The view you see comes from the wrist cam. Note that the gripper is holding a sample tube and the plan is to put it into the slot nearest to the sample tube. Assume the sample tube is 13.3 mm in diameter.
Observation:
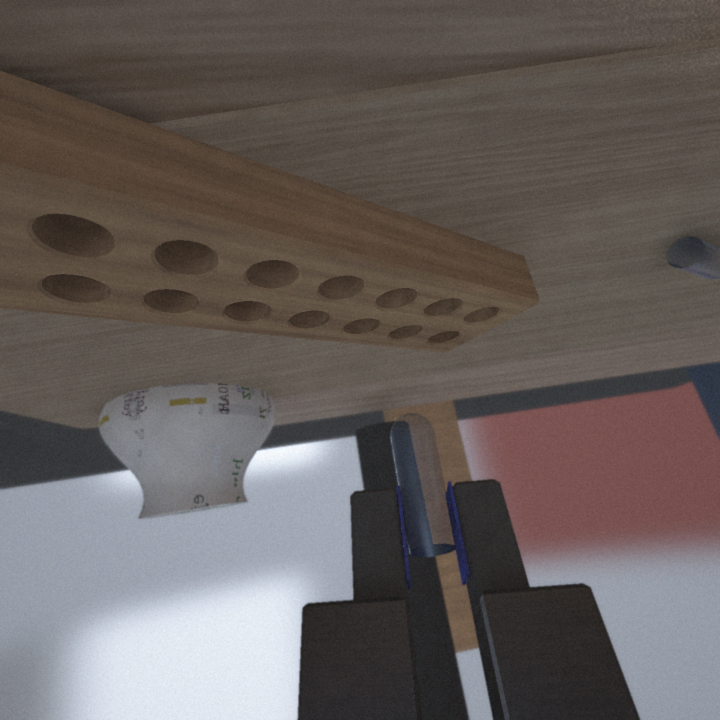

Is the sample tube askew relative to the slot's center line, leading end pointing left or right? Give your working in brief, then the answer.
Leading end at [408, 413]
30 mm back along its center line: [427, 517]
If it were straight, that would be at [429, 518]
The difference has a component of 2.9 px left
At about 3.54 px/mm, that's 2.9 / 3.54 = 0.8 mm
Its tail end leans asin(0.8 / 30) = 2° that way, so its leading end points right
Final answer: Right
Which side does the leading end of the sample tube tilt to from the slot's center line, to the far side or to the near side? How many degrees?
5° to the near side
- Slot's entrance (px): [397, 300]
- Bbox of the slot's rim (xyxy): [376, 289, 417, 310]
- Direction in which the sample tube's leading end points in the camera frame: [-0.15, -0.96, 0.24]
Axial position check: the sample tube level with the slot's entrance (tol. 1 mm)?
No
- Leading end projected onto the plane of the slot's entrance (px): [386, 303]
